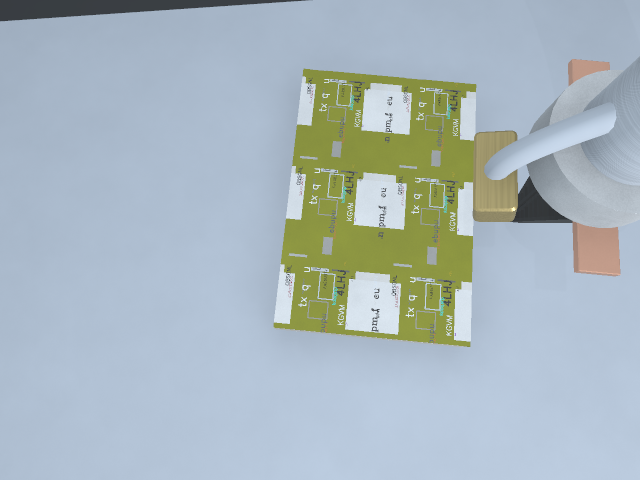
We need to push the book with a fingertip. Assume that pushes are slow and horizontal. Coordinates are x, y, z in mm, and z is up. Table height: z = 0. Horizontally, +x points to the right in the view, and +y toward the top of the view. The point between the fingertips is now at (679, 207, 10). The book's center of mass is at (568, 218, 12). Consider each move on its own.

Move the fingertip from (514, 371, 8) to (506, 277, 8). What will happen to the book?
It slides, and turns counterclockwise by about 15° (seen from above).

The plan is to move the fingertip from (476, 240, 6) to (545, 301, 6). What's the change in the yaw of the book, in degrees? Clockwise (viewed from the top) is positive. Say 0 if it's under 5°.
22

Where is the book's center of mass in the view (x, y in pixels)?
(379, 202)

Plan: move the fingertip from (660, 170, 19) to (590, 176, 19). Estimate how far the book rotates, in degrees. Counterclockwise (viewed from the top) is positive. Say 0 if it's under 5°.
-14

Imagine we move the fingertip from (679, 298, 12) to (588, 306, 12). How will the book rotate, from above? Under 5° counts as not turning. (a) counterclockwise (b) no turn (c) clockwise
a

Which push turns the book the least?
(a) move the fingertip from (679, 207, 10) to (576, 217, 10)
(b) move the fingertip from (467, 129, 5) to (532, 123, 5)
(a)

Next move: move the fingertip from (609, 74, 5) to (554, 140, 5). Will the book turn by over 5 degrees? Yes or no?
Yes

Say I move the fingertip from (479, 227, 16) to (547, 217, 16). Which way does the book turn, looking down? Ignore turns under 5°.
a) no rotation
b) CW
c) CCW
a

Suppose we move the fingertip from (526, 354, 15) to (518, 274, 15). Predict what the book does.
It slides, and turns counterclockwise by about 15° (seen from above).

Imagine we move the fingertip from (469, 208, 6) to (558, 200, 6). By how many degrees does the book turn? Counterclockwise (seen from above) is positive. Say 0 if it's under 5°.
8

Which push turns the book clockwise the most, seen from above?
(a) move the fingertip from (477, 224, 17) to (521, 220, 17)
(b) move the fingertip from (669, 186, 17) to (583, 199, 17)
(b)

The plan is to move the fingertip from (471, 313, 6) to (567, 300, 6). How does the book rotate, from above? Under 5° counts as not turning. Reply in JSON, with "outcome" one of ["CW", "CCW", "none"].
{"outcome": "CW"}

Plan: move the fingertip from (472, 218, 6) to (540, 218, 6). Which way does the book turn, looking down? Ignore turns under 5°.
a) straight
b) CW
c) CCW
a

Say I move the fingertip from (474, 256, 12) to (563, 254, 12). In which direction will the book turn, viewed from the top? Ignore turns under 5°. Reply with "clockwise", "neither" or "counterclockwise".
clockwise
